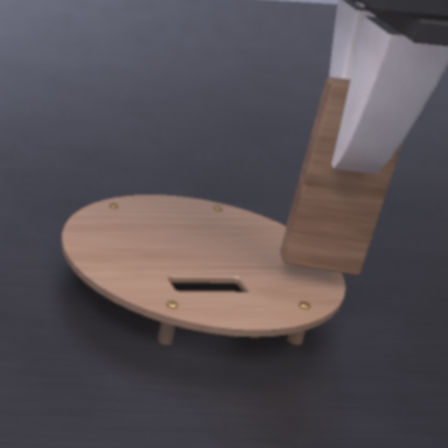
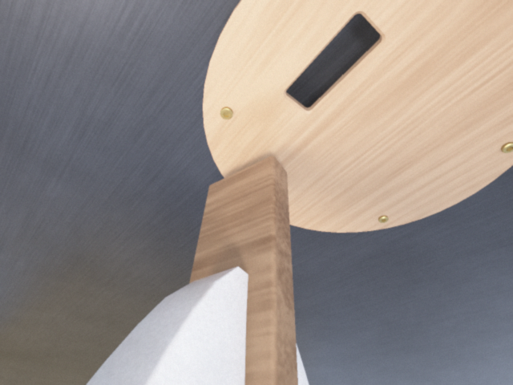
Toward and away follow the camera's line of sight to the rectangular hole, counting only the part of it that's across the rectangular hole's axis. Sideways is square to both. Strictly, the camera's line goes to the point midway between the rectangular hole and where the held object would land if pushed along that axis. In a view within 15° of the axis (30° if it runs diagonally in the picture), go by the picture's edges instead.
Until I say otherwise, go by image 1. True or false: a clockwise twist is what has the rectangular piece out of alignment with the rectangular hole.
True

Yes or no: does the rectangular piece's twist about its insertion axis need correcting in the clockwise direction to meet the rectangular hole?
No

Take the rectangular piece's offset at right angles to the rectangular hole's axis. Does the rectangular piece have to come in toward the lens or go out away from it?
in

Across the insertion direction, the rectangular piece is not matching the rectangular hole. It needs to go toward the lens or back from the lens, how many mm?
Toward the lens, 24.9 mm.

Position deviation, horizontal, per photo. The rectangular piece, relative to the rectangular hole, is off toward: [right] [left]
Right

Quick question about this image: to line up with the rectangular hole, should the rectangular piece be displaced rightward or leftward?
It should be displaced leftward.

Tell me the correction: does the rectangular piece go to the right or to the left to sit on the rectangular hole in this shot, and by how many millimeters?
To the left, 35.2 millimeters
